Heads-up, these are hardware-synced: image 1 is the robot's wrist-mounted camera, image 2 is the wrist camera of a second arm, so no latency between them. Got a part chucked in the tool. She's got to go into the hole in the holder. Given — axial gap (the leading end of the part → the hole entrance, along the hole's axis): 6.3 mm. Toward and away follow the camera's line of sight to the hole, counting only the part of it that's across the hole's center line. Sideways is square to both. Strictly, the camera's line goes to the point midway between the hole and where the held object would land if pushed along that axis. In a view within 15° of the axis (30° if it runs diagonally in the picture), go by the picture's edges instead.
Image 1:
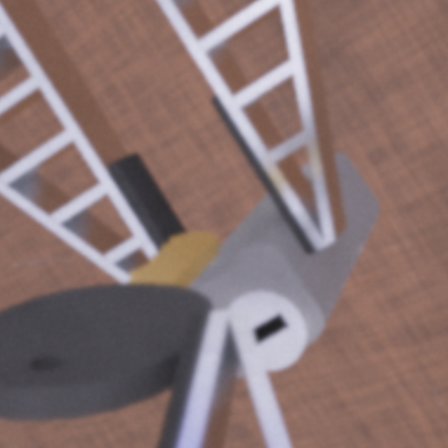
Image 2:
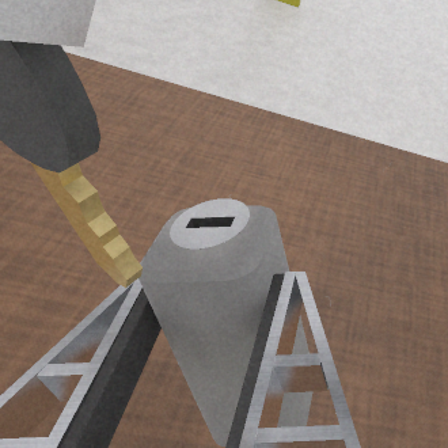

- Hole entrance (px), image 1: [264, 331]
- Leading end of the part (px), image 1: [200, 239]
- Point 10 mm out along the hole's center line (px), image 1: [244, 363]
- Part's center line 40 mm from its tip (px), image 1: [71, 358]
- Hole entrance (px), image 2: [210, 222]
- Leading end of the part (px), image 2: [128, 279]
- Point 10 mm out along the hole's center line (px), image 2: [196, 179]
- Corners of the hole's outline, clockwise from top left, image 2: [191, 218], [235, 216], [230, 226], [185, 228]
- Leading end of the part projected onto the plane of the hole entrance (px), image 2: [142, 307]
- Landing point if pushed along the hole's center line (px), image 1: [215, 223]

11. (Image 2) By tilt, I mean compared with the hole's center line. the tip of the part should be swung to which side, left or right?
left

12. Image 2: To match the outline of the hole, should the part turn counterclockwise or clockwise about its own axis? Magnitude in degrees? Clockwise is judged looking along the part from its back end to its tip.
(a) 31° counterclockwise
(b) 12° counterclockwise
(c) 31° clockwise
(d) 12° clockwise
a

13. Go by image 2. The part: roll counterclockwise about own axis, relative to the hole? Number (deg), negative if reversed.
-31

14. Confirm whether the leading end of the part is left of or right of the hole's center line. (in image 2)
Left

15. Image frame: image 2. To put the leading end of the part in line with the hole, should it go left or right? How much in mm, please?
Right, 14.0 mm

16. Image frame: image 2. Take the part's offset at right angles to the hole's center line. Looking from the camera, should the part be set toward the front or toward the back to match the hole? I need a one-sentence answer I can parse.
It should be set toward the back.

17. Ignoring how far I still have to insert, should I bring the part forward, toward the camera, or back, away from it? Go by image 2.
I should bring it back.

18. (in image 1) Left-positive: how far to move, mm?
-17.1 mm
